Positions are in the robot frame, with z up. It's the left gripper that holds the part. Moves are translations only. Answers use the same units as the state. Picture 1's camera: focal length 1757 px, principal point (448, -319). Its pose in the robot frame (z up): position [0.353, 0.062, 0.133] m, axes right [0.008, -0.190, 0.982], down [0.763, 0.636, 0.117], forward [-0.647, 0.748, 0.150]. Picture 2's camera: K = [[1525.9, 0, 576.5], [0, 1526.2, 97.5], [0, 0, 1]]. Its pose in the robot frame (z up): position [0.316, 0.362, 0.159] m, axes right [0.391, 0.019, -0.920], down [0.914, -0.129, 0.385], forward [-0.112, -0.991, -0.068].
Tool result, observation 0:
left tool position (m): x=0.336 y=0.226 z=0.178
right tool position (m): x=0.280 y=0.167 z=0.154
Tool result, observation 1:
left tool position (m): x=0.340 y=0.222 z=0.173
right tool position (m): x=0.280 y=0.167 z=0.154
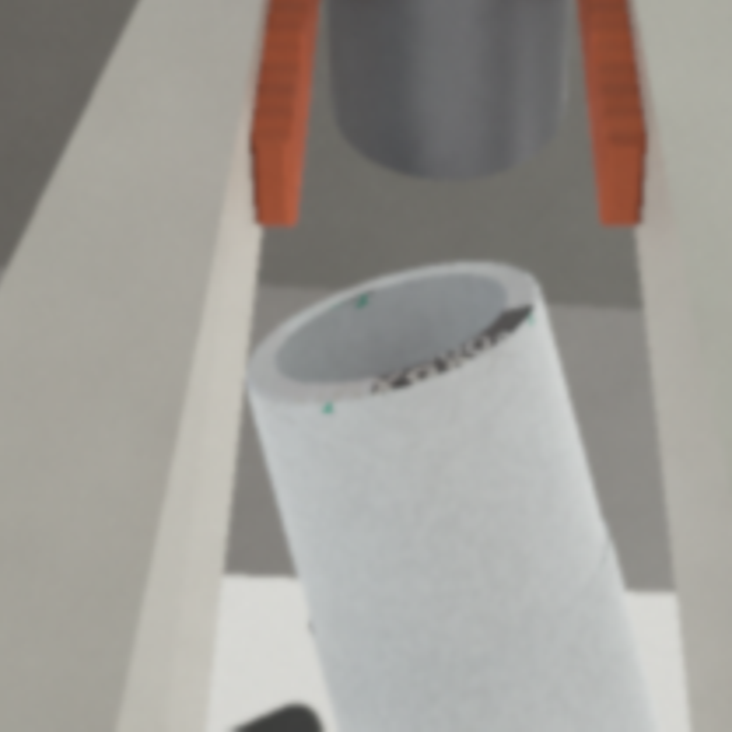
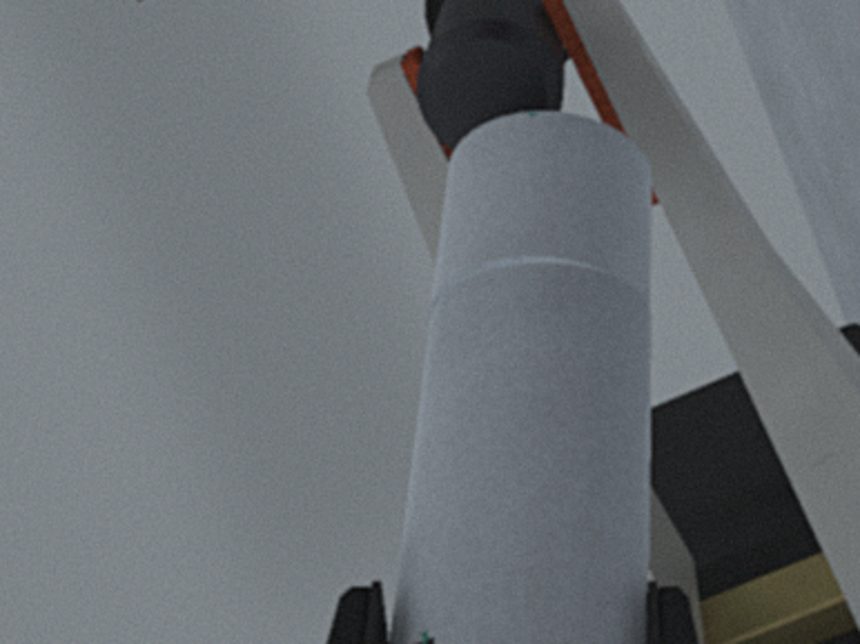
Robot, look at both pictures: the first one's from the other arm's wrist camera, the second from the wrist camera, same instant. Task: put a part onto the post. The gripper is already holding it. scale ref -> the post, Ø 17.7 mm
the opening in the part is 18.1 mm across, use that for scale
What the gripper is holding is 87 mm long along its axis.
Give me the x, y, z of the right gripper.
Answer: x=0.280 y=0.167 z=0.154

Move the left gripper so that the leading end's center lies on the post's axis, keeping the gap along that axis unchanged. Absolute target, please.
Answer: x=0.332 y=0.224 z=0.178
